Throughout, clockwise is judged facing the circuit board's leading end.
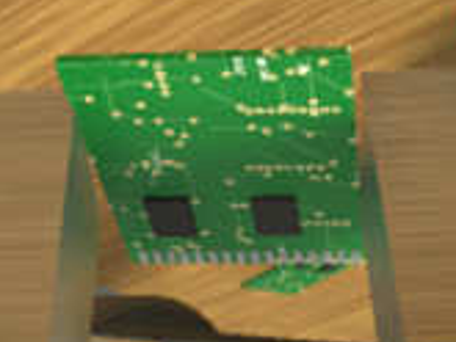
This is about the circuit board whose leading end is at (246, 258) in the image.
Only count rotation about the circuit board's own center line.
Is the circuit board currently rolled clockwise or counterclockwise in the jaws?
Counterclockwise
